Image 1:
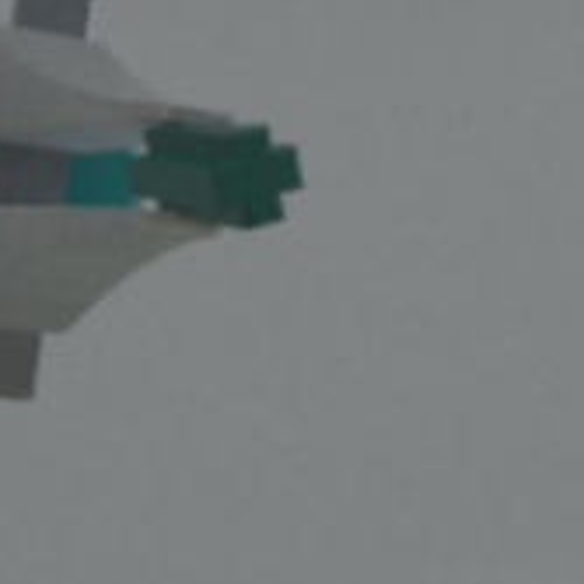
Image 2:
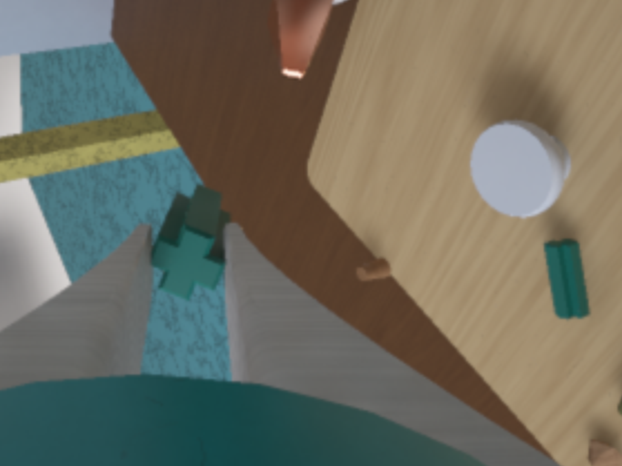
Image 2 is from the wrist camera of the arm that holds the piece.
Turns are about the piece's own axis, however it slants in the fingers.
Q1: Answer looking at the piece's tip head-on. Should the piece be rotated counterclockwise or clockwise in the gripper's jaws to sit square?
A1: Clockwise
